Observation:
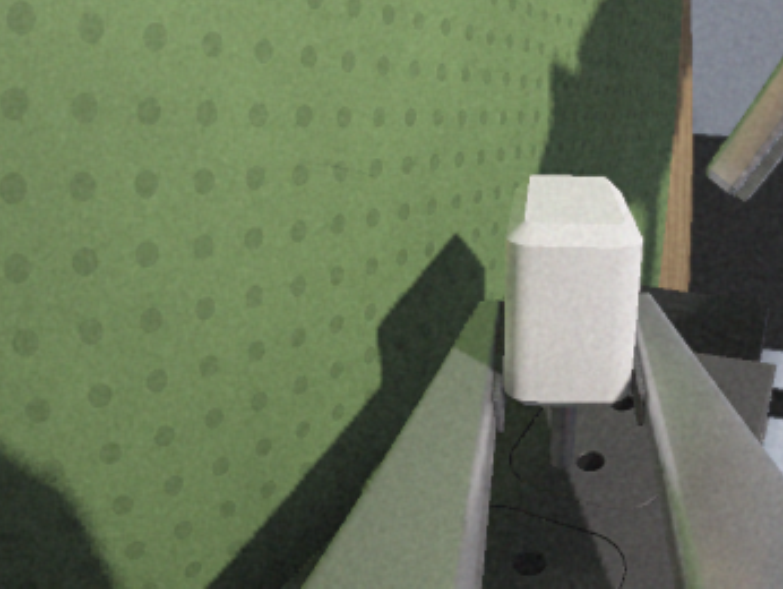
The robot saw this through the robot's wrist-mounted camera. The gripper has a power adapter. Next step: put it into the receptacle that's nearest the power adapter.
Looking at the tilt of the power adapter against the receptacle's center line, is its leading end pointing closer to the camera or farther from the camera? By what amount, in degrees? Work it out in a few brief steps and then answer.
If it were straight, the power adapter would be seen about 43° from end-on
It's seen about 53° from end-on
Its back end leans 53 - 43 = 10° farther from the camera, so its leading end points closer to the camera
Answer: closer, 10 degrees
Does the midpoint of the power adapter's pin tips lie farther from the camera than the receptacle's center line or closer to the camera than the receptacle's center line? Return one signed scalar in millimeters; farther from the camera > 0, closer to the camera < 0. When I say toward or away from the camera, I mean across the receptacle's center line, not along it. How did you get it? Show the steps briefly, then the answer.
Leading end at [560, 433], receptacle at [607, 430]
Gap along the axis ≈ 7.6 mm
Pushed straight in, it lands at [561, 457]
Its miss has a component of 25.8 px closer to the camera
Scale that way ≈ 3.4 px/mm
Offset = 25.8 / 3.4 = 7.6 mm
Answer: -7.6
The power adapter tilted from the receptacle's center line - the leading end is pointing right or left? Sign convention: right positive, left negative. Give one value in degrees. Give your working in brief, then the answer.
Leading end at [560, 433]
30 mm back along its center line: [567, 300]
If it were straight, that would be at [553, 316]
The difference has a component of 12.8 px right
At about 5.78 px/mm, that's 12.8 / 5.78 = 2.2 mm
Its back end leans asin(2.2 / 30) = 4° that way, so its leading end points left
Answer: -4
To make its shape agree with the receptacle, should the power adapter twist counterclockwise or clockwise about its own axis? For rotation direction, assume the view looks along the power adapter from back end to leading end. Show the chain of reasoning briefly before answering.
Across its leading end, its midline runs from [549, 433] to [571, 433]
Matched to the receptacle, that would run from [550, 431] to [570, 436]
So it's rolled about 25° counterclockwise
Answer: clockwise
